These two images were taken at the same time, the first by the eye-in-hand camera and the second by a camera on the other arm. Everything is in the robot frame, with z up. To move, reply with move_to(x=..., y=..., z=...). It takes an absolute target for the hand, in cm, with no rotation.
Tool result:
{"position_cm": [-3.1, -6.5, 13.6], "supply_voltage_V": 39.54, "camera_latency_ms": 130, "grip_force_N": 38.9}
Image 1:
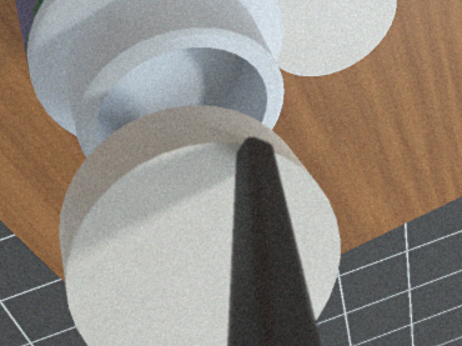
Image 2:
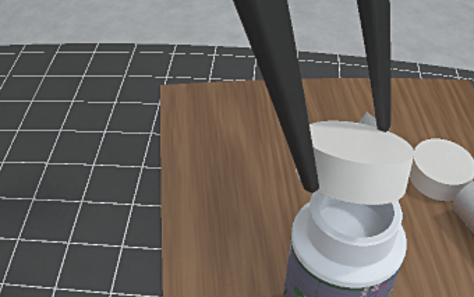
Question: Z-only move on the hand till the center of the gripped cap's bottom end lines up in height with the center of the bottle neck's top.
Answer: move_to(x=-3.1, y=-6.5, z=11.4)
